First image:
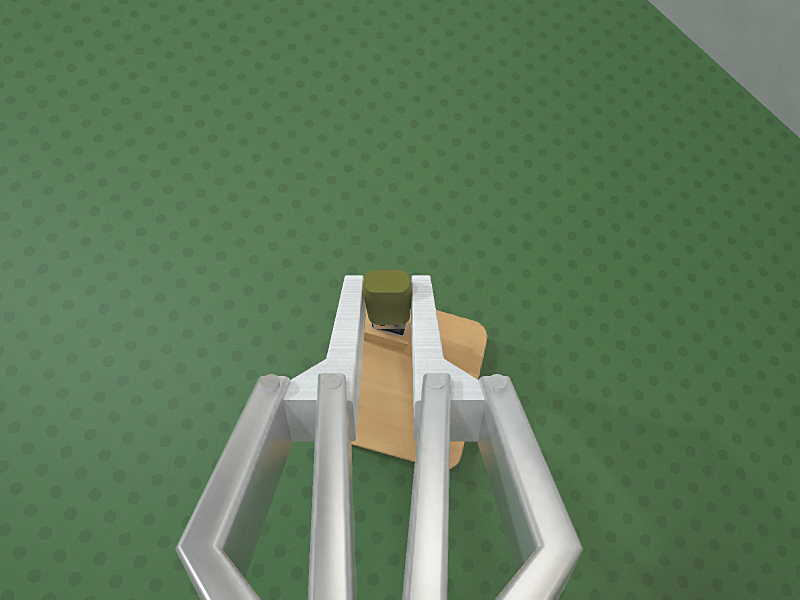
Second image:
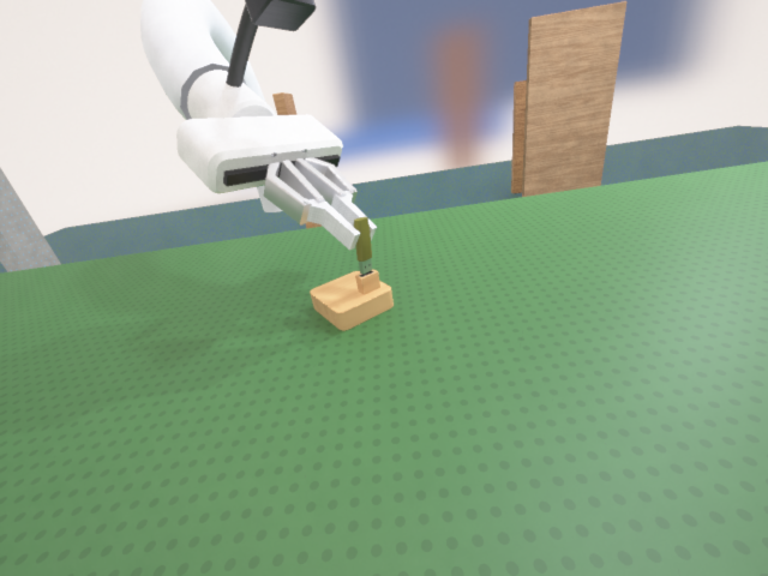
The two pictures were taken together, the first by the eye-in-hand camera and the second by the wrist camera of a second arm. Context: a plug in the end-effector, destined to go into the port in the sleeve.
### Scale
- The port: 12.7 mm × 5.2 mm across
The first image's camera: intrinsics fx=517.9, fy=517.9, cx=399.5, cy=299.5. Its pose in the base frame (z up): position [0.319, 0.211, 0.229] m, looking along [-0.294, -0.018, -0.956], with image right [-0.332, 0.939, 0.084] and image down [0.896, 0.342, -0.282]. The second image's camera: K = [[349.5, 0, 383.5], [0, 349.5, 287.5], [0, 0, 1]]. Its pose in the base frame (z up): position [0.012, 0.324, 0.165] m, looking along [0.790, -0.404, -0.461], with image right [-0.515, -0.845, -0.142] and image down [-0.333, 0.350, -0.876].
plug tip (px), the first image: (389, 323)
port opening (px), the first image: (389, 324)
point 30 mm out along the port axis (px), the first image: (394, 303)
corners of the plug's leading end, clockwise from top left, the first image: (374, 317), (405, 317), (405, 328), (374, 328)
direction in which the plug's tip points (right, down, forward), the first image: [0.00, 0.30, 0.95]
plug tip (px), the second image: (366, 271)
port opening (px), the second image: (366, 273)
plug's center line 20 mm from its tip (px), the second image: (364, 250)
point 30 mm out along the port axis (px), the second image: (360, 242)
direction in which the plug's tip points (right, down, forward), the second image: [0.07, 0.91, 0.42]
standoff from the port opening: 2 mm
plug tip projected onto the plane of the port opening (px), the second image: (366, 273)
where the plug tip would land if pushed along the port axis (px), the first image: (389, 324)

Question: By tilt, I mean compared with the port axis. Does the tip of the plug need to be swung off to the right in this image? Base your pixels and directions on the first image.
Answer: No.

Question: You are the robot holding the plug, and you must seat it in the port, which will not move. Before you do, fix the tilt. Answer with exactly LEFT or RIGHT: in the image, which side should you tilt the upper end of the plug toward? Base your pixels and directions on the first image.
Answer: RIGHT

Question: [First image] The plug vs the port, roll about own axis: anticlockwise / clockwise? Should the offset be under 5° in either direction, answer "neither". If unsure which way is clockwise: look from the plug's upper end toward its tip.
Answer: anticlockwise

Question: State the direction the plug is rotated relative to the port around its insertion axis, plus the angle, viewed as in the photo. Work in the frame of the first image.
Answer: counterclockwise, 15°

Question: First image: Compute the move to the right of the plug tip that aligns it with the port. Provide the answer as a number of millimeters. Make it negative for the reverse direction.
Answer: 0
